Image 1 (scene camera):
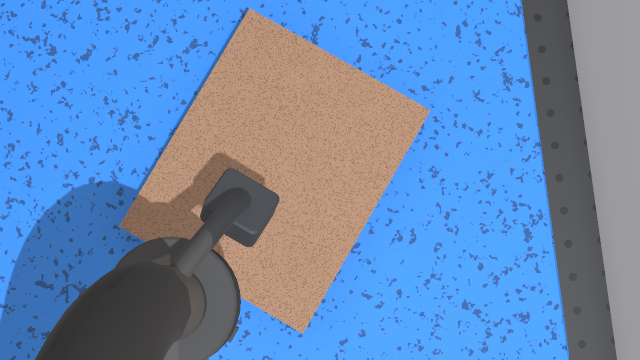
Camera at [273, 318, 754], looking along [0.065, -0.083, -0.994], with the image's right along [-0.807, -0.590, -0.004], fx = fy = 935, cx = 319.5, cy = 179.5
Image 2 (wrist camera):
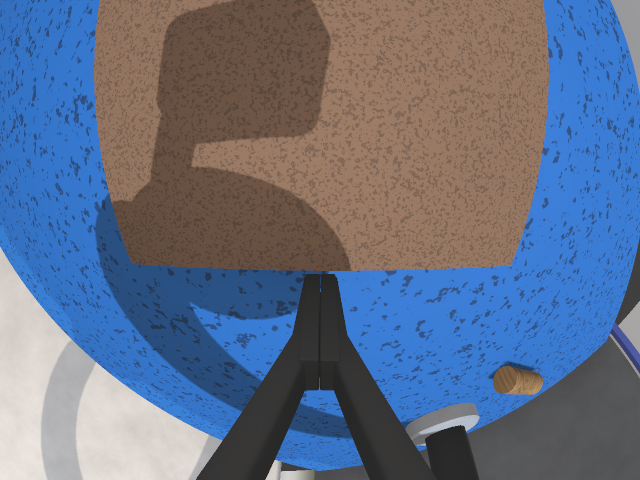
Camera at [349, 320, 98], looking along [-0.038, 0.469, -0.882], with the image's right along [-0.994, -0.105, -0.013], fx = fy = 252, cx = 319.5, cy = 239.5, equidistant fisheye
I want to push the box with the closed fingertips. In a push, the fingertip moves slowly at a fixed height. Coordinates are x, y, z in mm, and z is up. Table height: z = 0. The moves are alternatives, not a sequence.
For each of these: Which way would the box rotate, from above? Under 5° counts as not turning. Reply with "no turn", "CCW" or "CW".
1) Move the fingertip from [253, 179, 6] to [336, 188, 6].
CCW
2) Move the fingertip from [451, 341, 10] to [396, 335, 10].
CCW
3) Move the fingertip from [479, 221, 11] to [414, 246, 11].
no turn
